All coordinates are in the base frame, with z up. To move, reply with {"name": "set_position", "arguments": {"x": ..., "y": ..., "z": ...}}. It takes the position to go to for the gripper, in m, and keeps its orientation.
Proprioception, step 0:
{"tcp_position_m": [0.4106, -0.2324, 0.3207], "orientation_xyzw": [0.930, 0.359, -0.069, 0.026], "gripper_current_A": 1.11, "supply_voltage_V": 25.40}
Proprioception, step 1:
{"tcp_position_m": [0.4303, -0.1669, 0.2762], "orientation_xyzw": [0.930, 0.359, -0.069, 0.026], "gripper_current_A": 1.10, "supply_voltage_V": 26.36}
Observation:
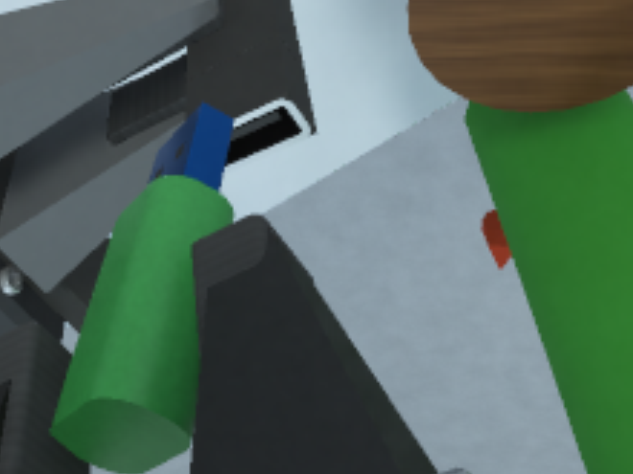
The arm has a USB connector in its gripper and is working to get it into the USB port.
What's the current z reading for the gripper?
0.2762 m

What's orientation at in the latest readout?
[0.930, 0.359, -0.069, 0.026]
